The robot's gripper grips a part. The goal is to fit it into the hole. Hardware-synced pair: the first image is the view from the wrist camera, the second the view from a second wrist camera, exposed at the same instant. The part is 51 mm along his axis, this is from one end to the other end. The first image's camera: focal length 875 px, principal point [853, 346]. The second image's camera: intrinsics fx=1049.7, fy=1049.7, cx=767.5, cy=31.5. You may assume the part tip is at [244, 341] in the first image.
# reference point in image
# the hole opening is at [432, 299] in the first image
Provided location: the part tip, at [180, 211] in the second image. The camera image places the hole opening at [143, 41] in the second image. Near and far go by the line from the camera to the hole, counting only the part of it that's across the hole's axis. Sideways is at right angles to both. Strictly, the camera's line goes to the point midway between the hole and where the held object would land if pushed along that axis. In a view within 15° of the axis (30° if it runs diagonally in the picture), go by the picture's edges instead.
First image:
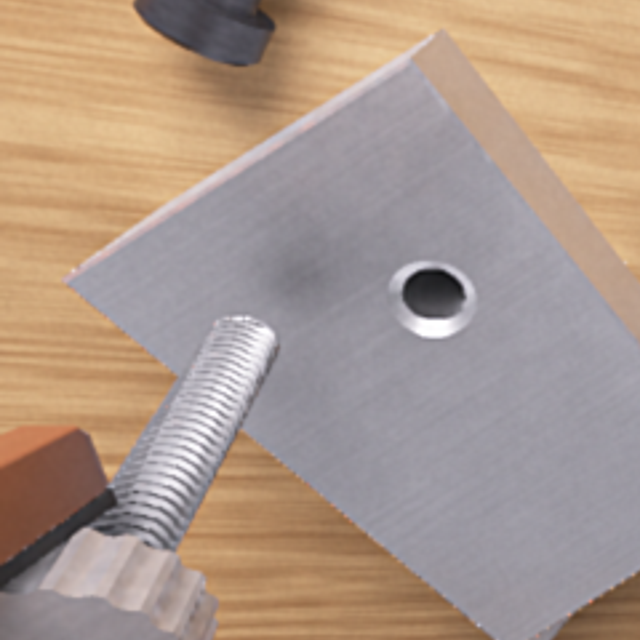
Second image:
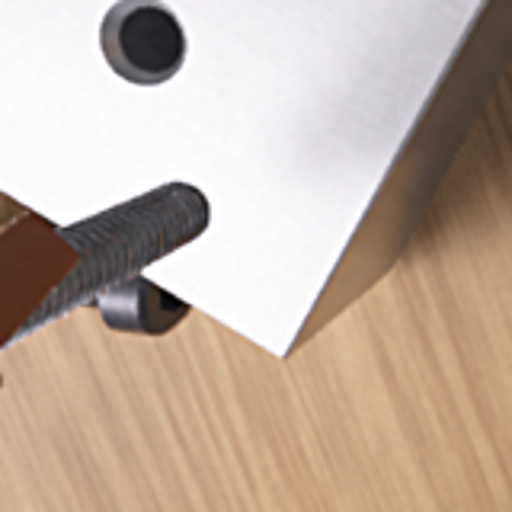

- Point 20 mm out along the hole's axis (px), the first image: [408, 361]
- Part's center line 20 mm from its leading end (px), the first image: [188, 438]
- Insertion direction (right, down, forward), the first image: [-0.27, -0.43, 0.86]
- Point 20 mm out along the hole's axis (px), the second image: [17, 68]
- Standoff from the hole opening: 10.0 mm
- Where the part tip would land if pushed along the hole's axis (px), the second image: [230, 187]
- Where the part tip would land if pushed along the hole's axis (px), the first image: [268, 310]

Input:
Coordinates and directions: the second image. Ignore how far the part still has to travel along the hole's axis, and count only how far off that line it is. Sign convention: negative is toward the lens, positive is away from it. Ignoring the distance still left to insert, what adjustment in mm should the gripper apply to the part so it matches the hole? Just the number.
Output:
3.4

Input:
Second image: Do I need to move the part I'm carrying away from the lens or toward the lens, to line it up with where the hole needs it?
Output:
I need to move it away from the lens.

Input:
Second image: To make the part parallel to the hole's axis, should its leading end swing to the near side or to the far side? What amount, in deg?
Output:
7° to the near side
